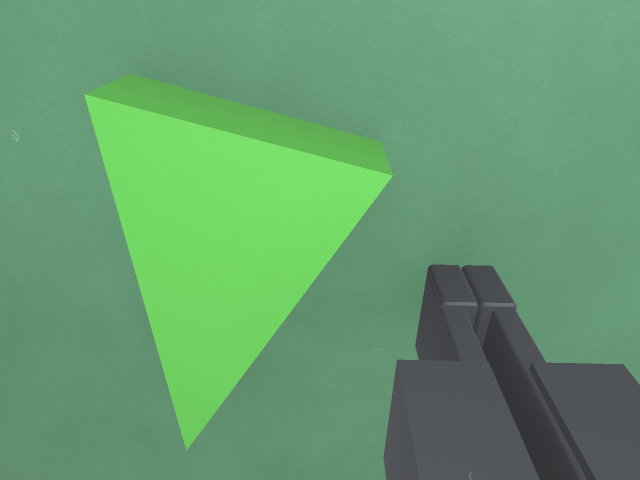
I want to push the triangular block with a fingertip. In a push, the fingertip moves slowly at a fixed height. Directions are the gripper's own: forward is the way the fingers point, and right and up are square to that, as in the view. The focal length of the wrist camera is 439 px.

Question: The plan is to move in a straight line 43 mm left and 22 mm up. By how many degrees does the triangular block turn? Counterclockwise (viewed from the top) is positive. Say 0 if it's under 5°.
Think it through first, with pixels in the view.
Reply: The push goes from (452, 308) to (266, 225).
In the view, it goes mostly left.
The center of mass is at (228, 249). Projected to the push's height, it's at (230, 244).
The push's line passes above the center of mass.
Pushing left, above the center of mass, turns it counterclockwise.
Answer: 30
